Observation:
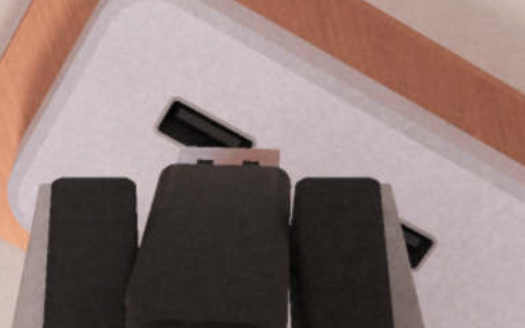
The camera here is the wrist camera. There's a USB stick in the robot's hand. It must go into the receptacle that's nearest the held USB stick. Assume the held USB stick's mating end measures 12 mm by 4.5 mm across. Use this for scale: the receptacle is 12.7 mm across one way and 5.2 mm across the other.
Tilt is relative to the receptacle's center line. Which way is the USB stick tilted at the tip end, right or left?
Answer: Right
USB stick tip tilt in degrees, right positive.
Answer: 5
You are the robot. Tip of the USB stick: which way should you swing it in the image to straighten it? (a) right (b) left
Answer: b
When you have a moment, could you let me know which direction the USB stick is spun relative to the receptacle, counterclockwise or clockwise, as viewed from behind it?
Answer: Counterclockwise
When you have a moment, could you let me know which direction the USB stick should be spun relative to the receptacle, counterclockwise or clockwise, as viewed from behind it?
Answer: Clockwise
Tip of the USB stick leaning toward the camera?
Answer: No
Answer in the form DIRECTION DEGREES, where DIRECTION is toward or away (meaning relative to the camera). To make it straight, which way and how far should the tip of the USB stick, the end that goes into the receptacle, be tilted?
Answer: toward 3
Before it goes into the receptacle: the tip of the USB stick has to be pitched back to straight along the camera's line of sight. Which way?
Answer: Toward the lens
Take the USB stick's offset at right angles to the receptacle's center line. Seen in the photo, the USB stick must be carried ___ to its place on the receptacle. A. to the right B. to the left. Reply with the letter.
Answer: B
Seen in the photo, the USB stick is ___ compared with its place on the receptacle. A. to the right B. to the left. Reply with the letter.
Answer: A
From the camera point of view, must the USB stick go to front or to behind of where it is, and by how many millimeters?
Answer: To behind, 5.0 mm
